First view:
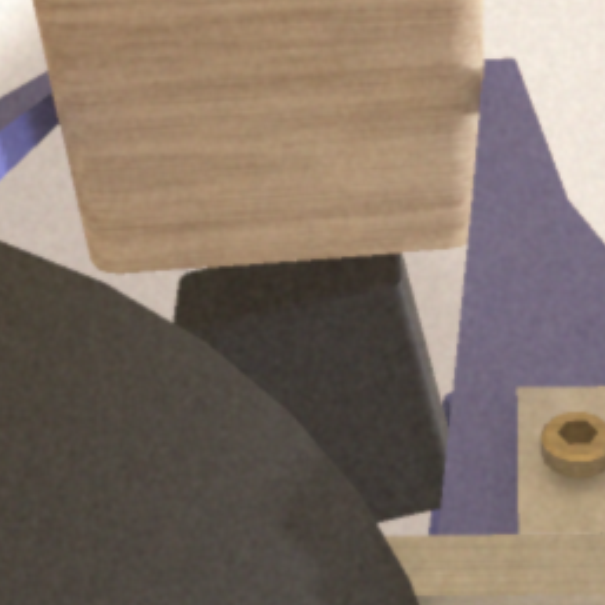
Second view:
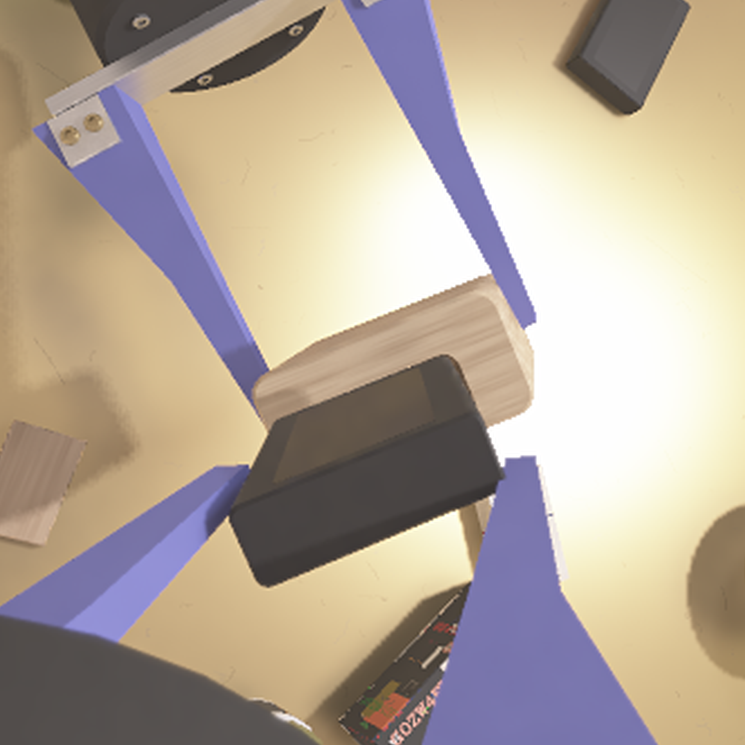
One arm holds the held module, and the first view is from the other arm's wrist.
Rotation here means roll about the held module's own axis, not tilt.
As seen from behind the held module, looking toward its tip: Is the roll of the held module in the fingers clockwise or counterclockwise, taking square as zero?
counterclockwise

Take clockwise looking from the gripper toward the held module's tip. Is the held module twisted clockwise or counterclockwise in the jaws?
counterclockwise

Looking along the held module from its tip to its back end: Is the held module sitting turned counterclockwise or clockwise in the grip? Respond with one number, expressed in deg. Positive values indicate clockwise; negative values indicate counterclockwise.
18

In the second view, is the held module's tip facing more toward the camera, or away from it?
away
